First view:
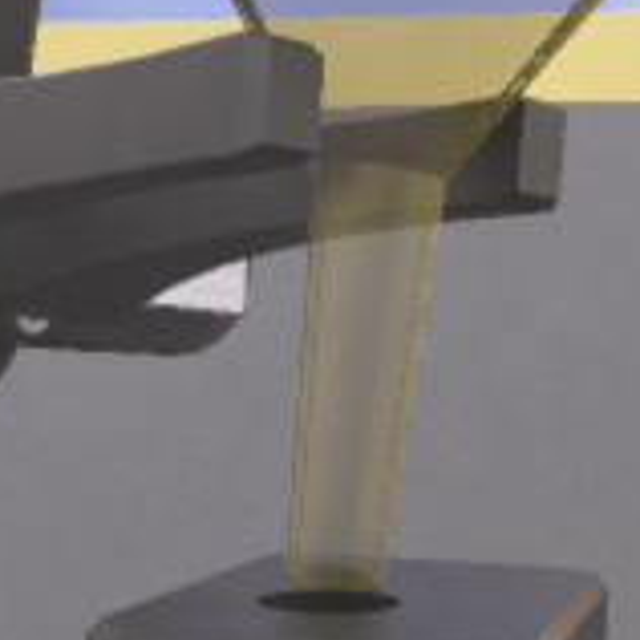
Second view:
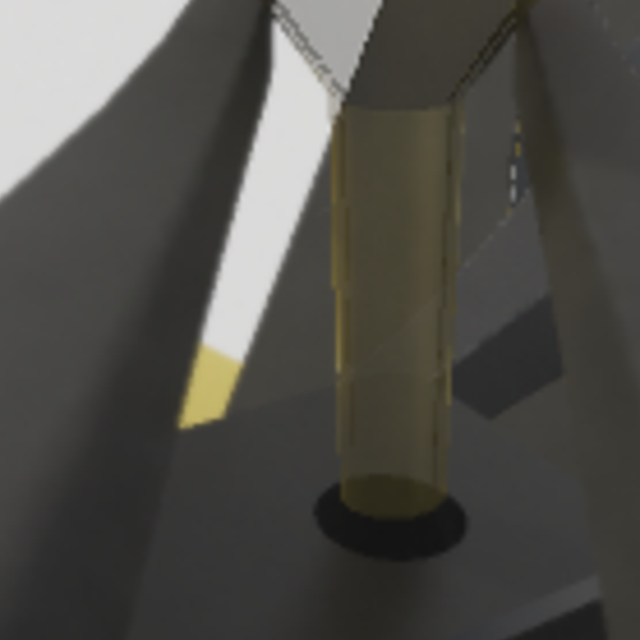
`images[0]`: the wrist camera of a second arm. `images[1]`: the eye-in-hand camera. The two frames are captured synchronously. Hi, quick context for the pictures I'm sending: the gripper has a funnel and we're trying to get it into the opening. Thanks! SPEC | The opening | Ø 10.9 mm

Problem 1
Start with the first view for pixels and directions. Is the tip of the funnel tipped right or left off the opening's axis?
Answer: left

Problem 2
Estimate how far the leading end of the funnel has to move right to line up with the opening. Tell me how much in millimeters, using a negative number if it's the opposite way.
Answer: -0.3

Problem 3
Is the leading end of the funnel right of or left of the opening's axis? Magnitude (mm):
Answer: right, 0.3 mm

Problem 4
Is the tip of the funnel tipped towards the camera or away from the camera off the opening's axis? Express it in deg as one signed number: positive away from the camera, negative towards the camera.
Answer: -1

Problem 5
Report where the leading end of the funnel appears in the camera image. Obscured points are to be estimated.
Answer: [334, 582]

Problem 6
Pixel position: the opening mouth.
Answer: [329, 600]

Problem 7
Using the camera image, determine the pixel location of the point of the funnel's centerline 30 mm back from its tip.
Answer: [381, 161]

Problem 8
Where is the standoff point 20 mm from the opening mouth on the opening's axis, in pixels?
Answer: [331, 326]

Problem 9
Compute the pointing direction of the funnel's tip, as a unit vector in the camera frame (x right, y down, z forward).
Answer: [-0.12, 0.97, 0.22]

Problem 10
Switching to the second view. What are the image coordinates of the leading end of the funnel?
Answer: [393, 492]

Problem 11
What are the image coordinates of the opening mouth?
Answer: [391, 516]

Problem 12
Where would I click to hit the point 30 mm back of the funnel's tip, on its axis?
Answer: [397, 80]

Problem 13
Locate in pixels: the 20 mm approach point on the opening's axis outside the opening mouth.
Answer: [421, 251]

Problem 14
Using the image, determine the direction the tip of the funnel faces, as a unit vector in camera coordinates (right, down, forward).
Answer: [-0.02, 0.99, 0.16]

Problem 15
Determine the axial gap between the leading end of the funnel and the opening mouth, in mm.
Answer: 1.5 mm

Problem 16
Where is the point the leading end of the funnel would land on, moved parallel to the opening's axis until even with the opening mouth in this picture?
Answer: [390, 511]

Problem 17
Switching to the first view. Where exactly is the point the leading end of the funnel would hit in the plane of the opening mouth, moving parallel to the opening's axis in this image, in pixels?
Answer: [333, 602]
